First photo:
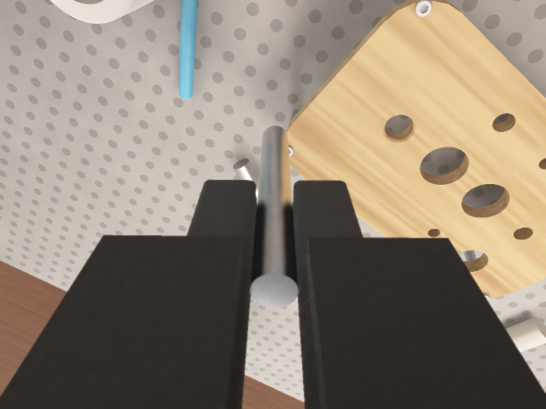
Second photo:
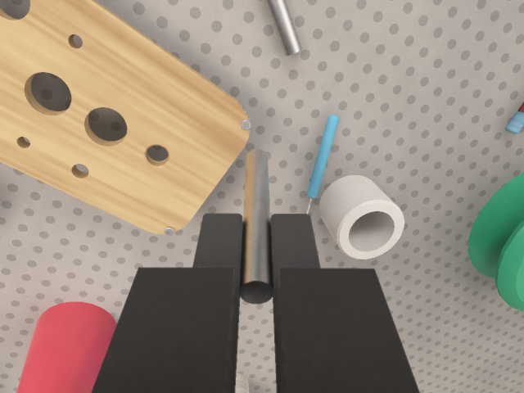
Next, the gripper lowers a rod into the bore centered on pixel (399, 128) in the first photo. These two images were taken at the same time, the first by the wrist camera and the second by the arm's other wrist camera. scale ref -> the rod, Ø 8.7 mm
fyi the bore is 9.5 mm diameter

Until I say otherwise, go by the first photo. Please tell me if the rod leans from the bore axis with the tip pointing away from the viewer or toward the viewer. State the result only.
Away
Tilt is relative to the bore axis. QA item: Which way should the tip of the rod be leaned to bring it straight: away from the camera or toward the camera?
The tip should be leaned 6° toward the camera.
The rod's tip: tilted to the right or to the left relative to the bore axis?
Left
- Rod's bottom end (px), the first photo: (275, 137)
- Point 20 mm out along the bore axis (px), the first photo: (404, 159)
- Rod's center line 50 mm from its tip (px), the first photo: (274, 224)
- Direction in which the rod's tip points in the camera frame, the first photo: [0.02, -0.53, 0.85]
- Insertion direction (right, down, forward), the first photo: [0.18, -0.61, 0.77]
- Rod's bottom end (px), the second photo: (257, 158)
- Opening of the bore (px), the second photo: (157, 156)
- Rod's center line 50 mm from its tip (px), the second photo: (256, 238)
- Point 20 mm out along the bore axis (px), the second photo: (152, 176)
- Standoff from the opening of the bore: 11.4 mm
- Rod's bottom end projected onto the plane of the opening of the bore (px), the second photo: (253, 148)
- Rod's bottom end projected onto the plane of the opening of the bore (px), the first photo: (280, 122)
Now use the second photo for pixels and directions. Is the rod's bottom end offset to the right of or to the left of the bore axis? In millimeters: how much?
Right, 41.3 mm
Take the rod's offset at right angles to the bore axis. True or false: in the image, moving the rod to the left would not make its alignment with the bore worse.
True
